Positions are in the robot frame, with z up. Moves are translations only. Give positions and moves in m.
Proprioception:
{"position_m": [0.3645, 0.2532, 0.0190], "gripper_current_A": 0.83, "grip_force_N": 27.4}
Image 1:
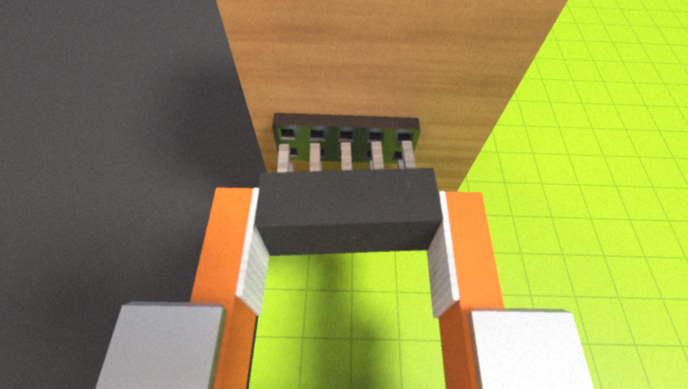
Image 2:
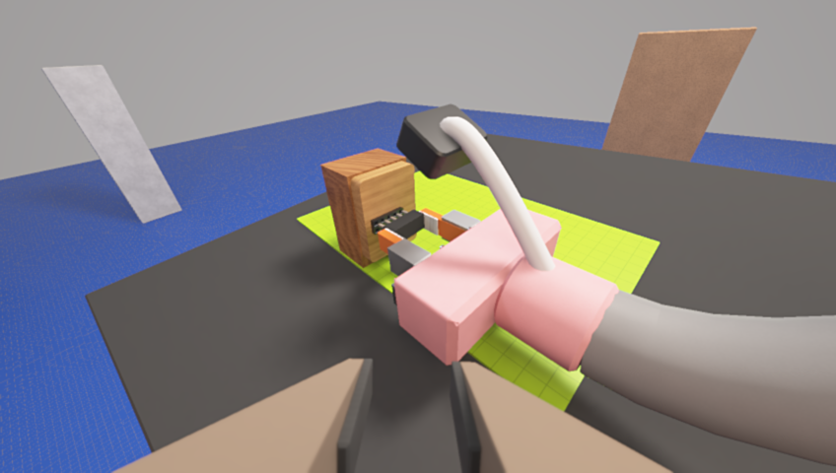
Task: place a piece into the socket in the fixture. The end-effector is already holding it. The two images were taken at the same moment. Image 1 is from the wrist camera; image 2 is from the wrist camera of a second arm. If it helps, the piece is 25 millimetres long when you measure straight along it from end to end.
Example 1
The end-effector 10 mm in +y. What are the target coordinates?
[0.3645, 0.2632, 0.0190]
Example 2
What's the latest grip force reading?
27.4 N
